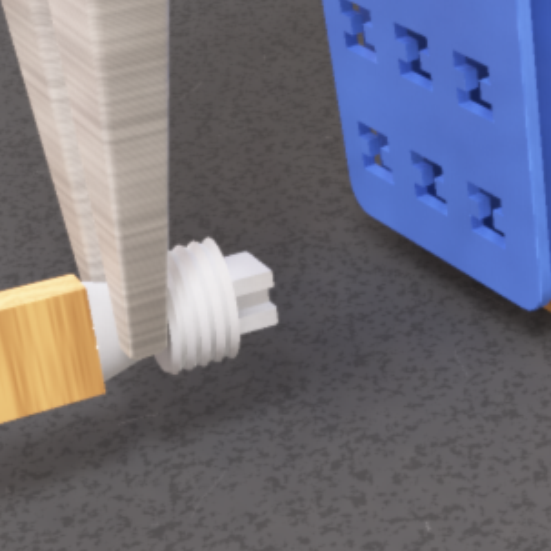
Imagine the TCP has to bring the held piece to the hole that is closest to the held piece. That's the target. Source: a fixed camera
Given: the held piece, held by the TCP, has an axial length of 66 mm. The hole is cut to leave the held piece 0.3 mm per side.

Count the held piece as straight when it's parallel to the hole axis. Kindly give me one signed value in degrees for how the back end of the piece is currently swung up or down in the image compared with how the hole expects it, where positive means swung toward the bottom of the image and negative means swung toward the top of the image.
-8°
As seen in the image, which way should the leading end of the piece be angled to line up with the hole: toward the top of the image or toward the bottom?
top
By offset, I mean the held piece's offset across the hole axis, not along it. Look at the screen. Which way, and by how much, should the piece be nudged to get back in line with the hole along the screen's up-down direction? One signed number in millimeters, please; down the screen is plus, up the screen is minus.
+4.7 mm
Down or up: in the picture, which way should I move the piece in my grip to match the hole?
down
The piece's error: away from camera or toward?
Away from the camera.
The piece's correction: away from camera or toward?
Toward the camera.
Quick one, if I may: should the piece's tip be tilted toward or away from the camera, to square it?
Away
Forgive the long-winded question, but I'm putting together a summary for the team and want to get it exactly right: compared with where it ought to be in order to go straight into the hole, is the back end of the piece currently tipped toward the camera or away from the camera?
Away
